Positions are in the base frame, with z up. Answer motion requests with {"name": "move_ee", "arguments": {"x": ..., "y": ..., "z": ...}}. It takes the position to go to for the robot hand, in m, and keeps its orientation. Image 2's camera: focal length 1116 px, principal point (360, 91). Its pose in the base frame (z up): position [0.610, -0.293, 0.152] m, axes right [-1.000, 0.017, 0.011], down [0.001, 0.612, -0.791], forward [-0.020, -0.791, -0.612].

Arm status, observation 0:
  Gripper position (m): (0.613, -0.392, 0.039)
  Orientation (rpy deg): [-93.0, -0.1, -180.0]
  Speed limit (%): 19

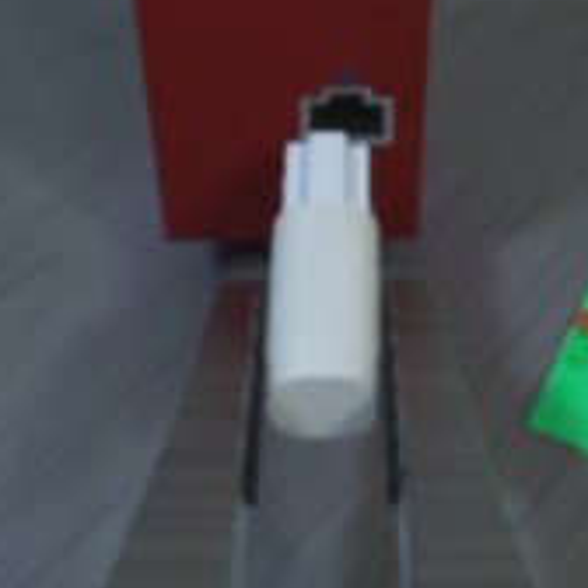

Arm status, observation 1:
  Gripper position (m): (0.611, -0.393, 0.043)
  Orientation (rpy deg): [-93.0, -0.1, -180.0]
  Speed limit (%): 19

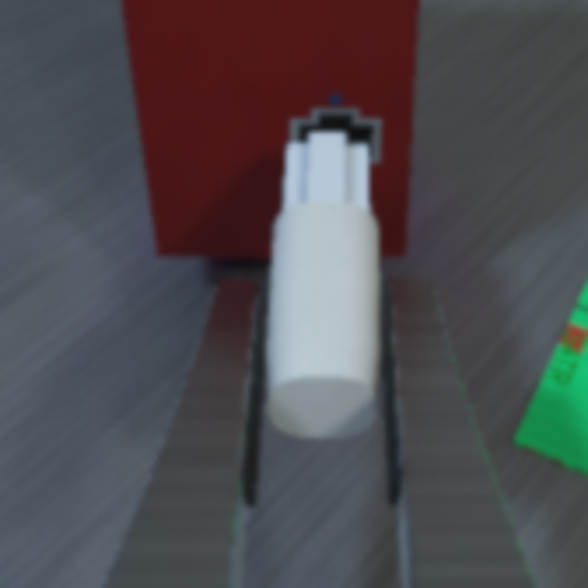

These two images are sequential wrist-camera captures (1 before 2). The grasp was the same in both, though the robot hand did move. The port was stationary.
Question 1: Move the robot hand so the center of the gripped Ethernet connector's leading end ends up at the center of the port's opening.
{"name": "move_ee", "arguments": {"x": 0.610, "y": -0.401, "z": 0.040}}

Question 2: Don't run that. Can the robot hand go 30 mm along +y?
{"name": "move_ee", "arguments": {"x": 0.611, "y": -0.363, "z": 0.043}}

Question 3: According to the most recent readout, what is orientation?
[-93.0, -0.1, -180.0]
